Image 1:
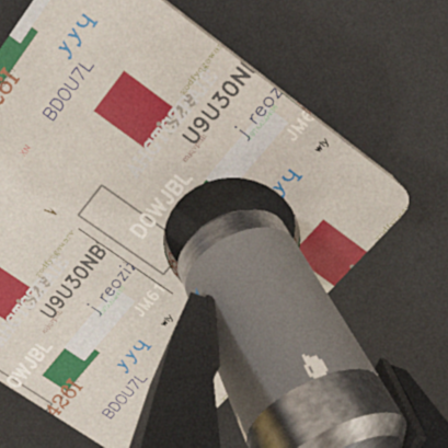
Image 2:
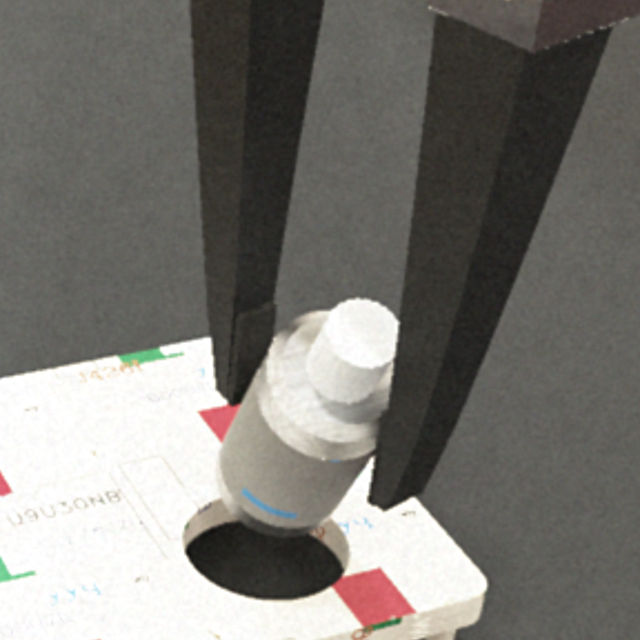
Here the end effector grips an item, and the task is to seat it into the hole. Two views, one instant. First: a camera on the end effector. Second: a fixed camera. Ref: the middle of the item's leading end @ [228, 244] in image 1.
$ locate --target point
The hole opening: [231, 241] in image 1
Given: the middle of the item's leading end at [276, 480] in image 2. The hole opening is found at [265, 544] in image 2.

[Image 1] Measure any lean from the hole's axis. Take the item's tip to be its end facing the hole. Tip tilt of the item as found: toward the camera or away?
As found, the tip is tilted 25° toward the camera.
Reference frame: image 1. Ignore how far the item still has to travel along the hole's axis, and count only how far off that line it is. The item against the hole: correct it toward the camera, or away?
away
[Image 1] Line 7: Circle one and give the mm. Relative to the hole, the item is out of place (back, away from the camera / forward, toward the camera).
Forward, toward the camera, 4.8 mm
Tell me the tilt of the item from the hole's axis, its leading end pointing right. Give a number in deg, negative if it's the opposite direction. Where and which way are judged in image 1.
-16
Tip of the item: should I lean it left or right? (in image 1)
Right.
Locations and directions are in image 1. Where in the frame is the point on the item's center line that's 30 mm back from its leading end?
[300, 386]
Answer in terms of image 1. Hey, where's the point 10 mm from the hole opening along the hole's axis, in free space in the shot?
[235, 264]
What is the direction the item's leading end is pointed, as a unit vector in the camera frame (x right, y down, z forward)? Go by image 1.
[-0.30, -0.59, 0.75]
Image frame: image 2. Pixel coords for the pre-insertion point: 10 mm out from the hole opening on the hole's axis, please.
[271, 499]
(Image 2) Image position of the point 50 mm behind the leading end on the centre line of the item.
[354, 348]
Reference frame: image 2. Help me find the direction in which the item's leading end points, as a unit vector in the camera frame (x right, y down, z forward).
[-0.12, 0.44, 0.89]
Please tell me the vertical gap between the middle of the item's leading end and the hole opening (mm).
10.5 mm
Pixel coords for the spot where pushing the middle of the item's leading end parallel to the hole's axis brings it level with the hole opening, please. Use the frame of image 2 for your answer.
[270, 527]
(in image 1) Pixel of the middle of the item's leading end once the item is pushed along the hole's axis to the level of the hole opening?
[225, 221]
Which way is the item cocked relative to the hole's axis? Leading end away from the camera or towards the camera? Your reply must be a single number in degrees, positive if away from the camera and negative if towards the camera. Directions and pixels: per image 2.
28
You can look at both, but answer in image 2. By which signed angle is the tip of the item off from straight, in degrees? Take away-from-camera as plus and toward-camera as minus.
+28°
